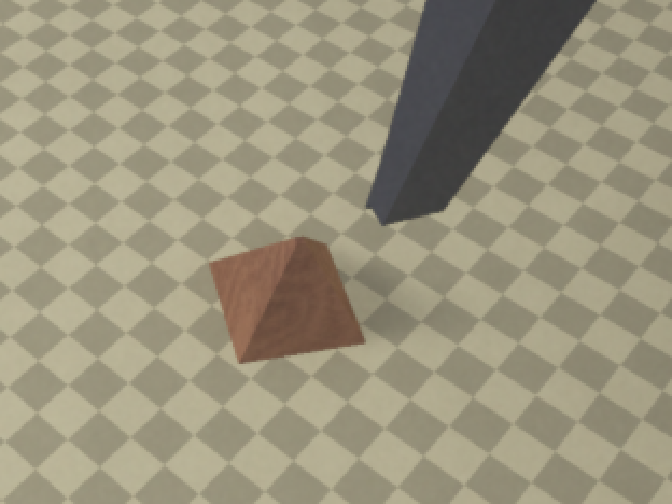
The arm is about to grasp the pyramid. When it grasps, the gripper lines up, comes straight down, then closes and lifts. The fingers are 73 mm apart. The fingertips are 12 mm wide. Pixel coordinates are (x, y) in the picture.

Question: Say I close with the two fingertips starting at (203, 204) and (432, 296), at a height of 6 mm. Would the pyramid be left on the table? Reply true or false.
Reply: true
